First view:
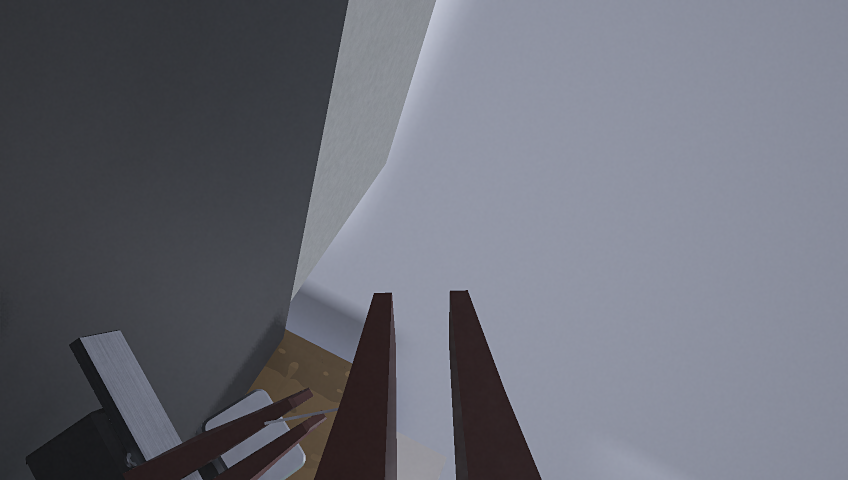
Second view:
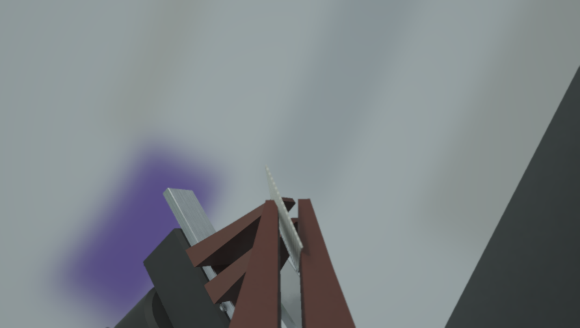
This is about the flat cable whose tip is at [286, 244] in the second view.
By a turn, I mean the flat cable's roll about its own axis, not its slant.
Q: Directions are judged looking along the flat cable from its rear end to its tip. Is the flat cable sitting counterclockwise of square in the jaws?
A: Yes
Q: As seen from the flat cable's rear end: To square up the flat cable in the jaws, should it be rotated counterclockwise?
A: No
